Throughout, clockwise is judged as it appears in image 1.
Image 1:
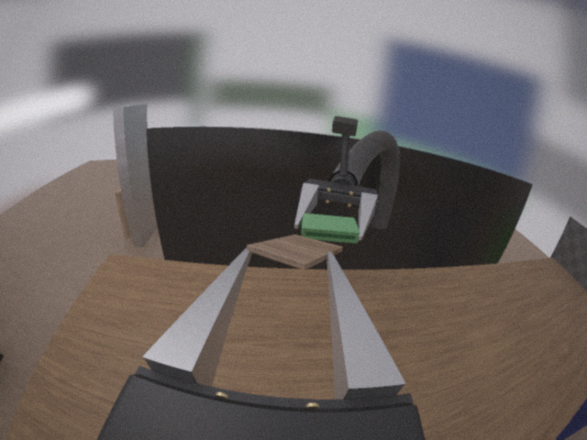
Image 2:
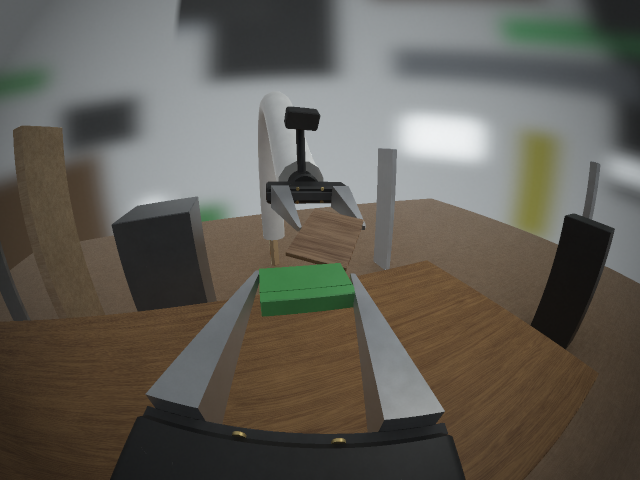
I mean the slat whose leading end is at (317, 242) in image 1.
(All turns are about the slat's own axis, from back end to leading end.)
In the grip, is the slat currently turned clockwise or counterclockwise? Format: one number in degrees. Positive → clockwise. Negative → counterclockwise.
4.6
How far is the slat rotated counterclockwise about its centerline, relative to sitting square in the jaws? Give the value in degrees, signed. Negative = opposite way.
-4.6
